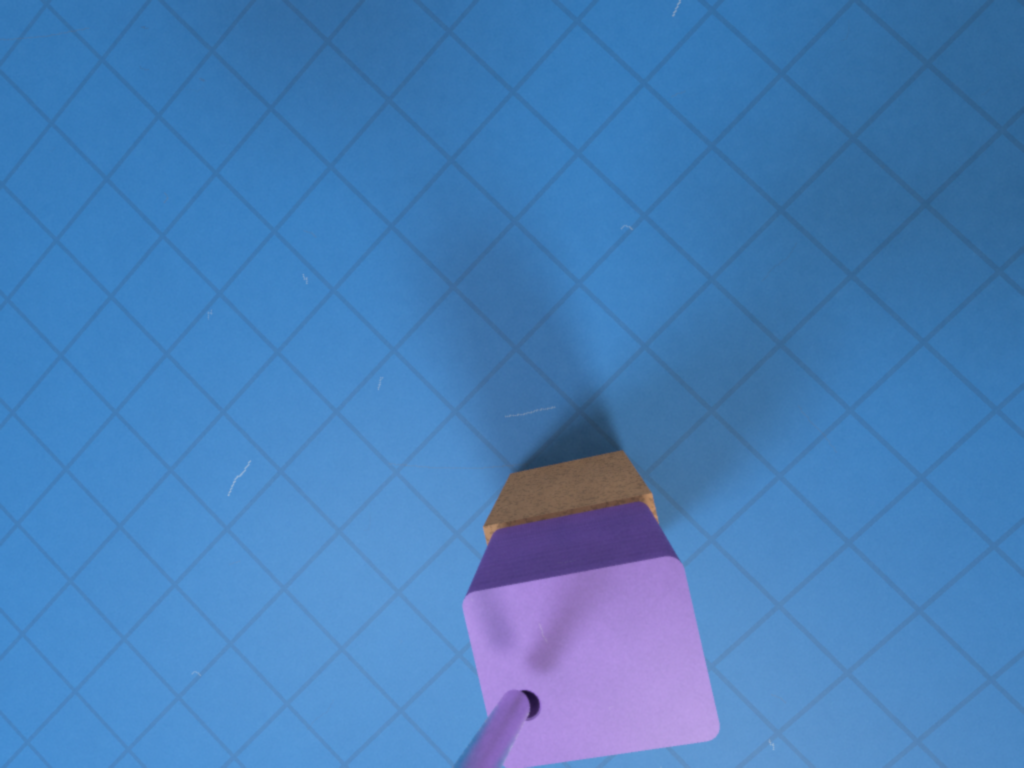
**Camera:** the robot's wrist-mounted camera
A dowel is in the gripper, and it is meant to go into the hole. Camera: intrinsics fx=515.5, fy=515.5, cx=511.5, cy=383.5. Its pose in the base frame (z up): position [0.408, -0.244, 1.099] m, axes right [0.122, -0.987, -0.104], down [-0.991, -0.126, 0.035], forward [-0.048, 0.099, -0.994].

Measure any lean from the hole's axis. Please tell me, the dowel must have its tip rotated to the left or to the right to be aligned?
To the left.
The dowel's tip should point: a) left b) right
a
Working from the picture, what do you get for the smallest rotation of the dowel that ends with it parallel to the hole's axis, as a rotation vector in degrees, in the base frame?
[8, -16, 0]
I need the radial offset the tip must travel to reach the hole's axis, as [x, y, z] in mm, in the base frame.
[-5.4, -2.2, 0.0]
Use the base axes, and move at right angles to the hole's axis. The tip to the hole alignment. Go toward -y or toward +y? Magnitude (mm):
-y, 2.2 mm
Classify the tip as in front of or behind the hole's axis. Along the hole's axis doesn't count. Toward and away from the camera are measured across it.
In front
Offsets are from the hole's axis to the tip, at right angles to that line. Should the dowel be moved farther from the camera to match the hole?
Yes
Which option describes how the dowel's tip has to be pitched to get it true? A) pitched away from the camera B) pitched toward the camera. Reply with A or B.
B
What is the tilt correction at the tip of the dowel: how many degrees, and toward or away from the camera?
16° toward the camera
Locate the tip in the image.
[514, 706]
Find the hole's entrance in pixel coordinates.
[525, 705]
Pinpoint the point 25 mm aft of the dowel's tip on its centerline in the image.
[484, 757]
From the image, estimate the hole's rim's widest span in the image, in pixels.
30 px
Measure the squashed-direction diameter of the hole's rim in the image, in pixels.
27 px
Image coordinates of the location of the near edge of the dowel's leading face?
[517, 690]
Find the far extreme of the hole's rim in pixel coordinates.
[523, 719]
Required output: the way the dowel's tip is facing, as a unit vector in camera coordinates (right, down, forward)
[0.21, 0.26, 0.94]
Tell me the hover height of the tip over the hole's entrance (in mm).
9.0 mm
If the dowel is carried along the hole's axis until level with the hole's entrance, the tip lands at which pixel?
[518, 680]
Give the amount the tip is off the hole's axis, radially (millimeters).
5.9 mm
